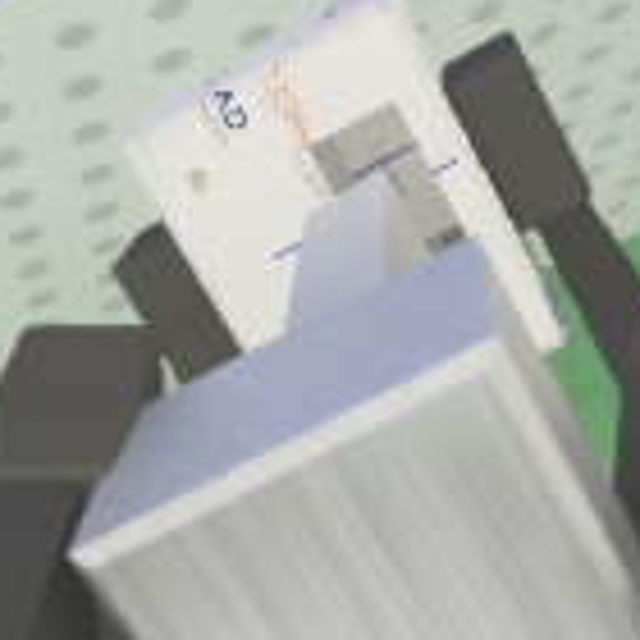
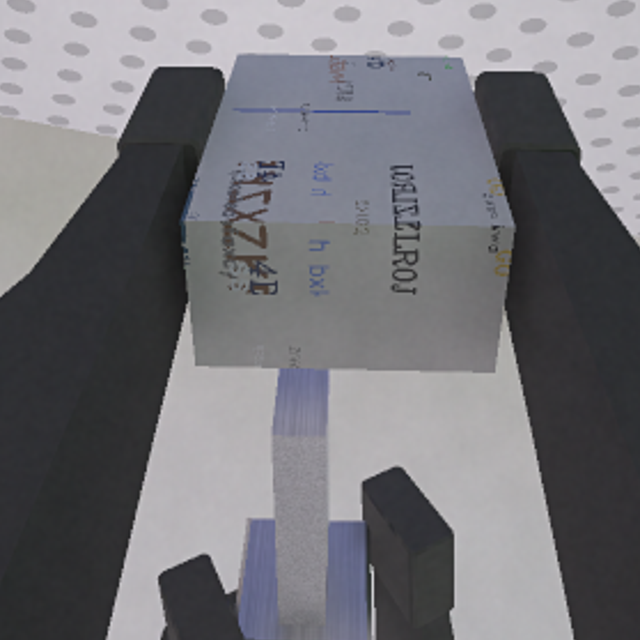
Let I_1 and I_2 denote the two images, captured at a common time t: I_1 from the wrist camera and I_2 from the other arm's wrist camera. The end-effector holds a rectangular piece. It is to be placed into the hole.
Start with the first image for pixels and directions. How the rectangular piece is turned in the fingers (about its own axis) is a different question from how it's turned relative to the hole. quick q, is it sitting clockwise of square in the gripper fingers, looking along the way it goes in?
no
